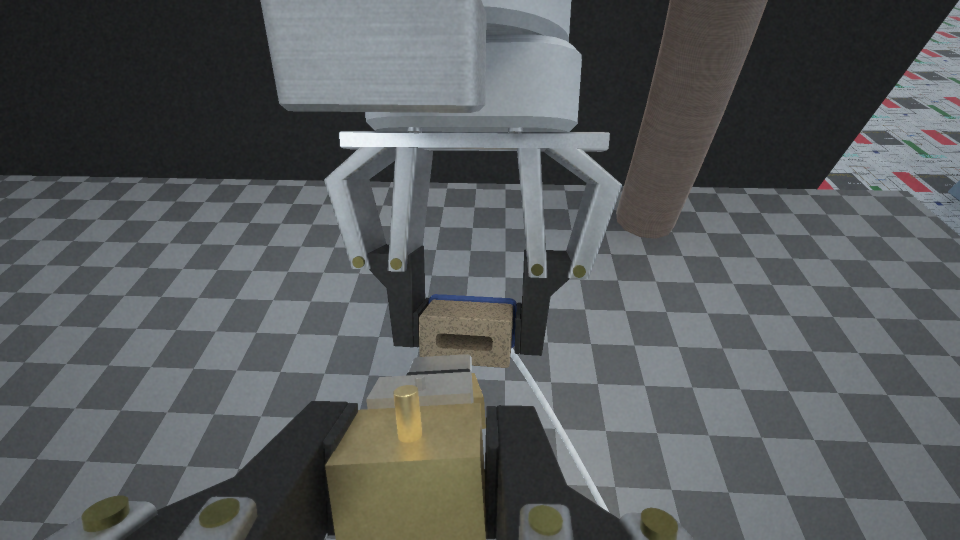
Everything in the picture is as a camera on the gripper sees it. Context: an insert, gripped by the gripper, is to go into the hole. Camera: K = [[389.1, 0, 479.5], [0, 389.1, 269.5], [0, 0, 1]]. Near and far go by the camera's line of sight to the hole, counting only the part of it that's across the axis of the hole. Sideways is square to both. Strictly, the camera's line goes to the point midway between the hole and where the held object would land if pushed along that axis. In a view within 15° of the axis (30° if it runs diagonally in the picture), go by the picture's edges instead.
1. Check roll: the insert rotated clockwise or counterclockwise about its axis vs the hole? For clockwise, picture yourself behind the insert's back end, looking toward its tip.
Counterclockwise

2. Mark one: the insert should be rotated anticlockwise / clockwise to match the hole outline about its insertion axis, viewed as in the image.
clockwise

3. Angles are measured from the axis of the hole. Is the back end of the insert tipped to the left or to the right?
right

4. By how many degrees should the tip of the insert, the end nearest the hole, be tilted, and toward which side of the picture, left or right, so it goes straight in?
5° to the right
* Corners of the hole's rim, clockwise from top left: (435, 333), (492, 336), (492, 351), (436, 347)

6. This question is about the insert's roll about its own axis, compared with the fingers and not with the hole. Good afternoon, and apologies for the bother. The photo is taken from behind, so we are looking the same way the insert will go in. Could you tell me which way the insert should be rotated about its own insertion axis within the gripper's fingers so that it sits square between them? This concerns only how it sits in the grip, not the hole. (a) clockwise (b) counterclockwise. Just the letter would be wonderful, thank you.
a

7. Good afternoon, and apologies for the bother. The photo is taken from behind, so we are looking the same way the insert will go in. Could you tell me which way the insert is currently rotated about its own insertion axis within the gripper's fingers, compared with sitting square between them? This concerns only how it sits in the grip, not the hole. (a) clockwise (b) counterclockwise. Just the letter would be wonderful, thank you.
b
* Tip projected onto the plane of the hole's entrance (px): (451, 342)
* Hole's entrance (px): (464, 342)
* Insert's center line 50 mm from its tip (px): (420, 451)

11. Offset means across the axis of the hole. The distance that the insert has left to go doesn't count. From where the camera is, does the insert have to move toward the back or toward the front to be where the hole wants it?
front
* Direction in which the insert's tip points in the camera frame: [0.00, -0.17, 0.99]

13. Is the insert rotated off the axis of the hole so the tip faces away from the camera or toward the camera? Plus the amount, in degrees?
Away, 6°
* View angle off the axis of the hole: 26°
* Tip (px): (442, 361)
